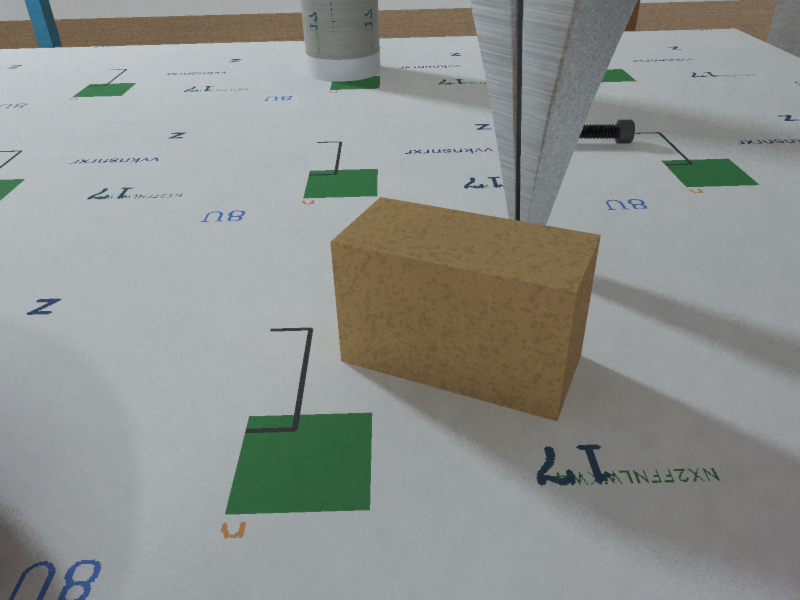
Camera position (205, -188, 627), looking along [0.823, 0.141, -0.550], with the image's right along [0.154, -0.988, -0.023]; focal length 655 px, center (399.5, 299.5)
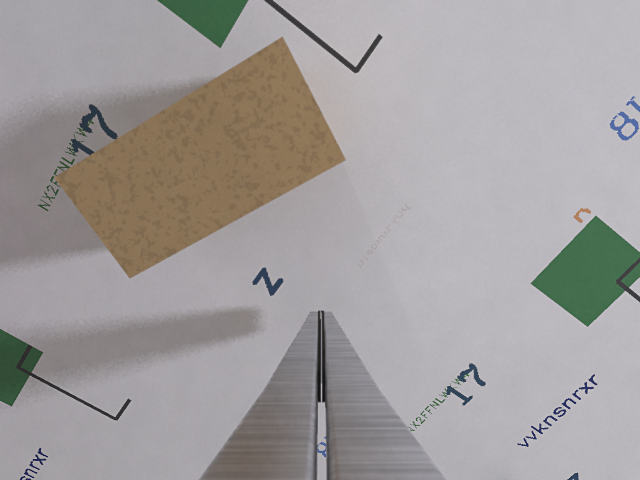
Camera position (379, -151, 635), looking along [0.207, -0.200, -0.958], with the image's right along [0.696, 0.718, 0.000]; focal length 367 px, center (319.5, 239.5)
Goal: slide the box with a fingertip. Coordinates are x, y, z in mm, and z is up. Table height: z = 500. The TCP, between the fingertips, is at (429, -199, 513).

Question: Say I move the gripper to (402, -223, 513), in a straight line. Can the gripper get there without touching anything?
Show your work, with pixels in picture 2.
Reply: Path of the gripper's tip: (321, 323) to (222, 317)
Height above the table: 13 mm to 13 mm
Nothing is in the way.
Answer: Yes

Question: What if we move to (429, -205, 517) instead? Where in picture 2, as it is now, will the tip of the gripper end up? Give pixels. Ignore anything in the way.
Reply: (309, 339)

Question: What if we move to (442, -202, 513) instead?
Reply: (340, 351)
